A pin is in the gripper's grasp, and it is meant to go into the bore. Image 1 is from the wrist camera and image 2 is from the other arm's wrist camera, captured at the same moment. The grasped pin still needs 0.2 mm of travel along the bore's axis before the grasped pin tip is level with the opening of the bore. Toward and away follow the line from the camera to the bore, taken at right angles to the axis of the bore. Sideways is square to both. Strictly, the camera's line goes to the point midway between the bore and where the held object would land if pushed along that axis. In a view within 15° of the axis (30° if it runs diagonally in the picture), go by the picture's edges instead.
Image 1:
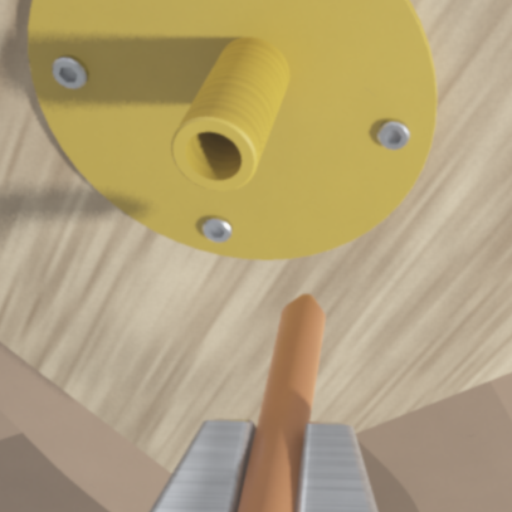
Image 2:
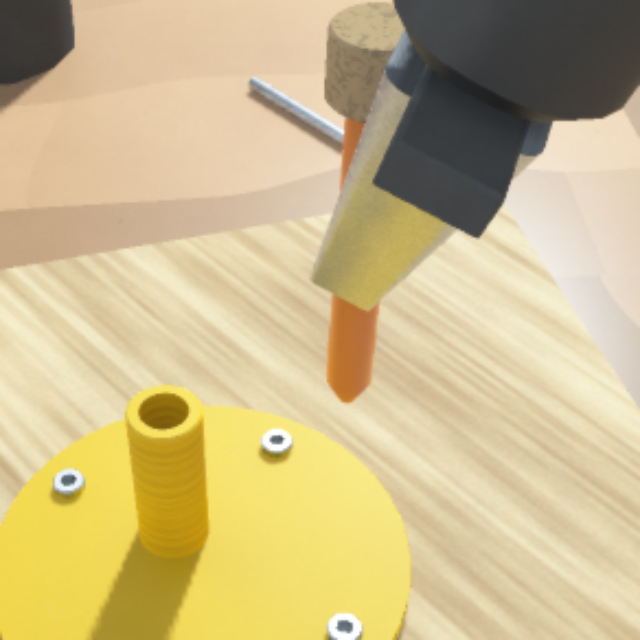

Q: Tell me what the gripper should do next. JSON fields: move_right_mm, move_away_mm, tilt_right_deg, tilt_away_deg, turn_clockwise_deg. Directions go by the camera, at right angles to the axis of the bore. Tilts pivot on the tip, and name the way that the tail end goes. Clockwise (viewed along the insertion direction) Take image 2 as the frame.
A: {"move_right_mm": -30.3, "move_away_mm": -2.6, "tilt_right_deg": -1, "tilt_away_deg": -1, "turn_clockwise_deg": 0}

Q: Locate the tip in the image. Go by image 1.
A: (306, 299)

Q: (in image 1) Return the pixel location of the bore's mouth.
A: (213, 156)

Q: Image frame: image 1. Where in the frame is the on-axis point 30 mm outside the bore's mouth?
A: (154, 281)

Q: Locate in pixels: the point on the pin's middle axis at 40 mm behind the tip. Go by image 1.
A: (270, 497)

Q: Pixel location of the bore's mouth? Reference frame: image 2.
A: (163, 411)

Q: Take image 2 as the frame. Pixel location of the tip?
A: (346, 397)

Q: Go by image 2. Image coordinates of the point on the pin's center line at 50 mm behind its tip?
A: (370, 135)

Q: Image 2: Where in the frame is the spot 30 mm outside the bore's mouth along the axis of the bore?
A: (151, 269)

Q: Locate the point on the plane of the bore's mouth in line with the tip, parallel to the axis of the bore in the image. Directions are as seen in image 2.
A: (346, 398)

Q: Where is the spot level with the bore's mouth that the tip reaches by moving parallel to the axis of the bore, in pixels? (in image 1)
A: (306, 298)

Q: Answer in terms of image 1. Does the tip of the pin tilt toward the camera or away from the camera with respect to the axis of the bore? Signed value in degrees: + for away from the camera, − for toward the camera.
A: 0

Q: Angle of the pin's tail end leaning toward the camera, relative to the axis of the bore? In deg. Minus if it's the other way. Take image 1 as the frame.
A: 0
